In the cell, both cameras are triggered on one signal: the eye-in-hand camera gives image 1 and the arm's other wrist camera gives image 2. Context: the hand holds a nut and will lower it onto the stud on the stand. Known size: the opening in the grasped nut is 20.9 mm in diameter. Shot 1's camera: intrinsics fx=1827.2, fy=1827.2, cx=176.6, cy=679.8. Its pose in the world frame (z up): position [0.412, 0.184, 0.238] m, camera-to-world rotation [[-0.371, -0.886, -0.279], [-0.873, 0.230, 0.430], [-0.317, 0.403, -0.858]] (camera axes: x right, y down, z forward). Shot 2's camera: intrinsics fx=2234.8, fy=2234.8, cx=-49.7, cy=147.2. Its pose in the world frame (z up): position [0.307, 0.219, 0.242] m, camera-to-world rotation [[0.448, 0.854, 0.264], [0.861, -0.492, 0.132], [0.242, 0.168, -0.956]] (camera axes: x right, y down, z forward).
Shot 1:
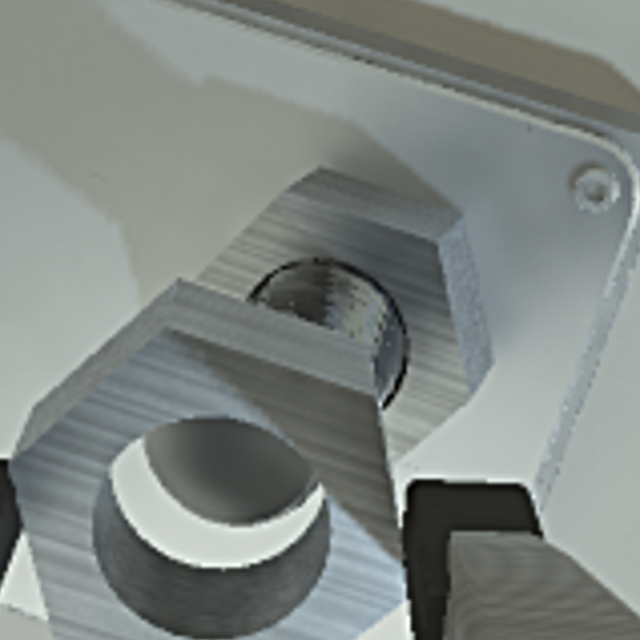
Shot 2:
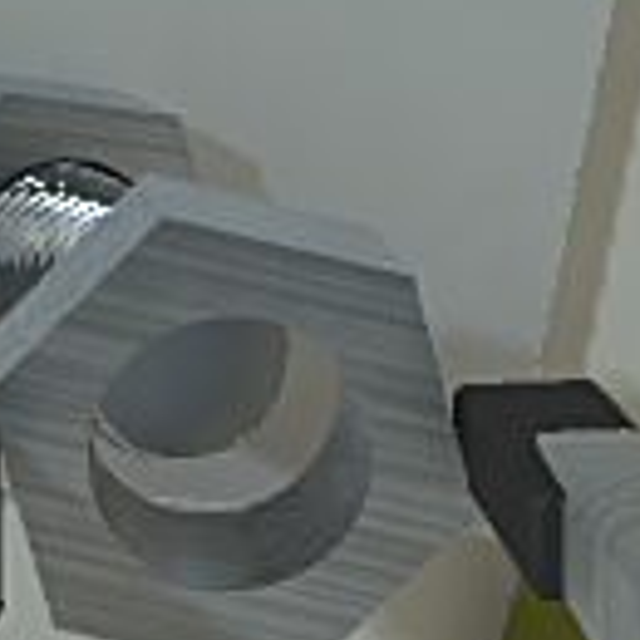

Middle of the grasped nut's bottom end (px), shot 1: (219, 466)
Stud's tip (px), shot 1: (229, 438)
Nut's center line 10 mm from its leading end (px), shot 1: (214, 503)
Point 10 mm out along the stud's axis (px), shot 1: (199, 468)
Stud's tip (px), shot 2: (189, 354)
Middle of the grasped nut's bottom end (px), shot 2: (208, 388)
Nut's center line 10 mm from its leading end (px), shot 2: (221, 426)
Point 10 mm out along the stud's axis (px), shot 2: (232, 386)
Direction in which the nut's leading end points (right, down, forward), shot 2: [0.02, -0.18, 0.98]
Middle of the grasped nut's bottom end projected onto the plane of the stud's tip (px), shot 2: (169, 359)
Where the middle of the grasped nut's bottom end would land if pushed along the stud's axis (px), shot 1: (246, 438)
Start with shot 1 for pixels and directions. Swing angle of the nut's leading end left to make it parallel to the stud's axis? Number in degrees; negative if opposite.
-15
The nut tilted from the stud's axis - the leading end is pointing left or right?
Left
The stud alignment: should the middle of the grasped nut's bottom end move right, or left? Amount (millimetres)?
2 mm left
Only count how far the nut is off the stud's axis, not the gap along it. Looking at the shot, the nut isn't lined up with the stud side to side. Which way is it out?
Right
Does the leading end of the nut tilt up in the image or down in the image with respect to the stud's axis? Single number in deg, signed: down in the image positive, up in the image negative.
-1
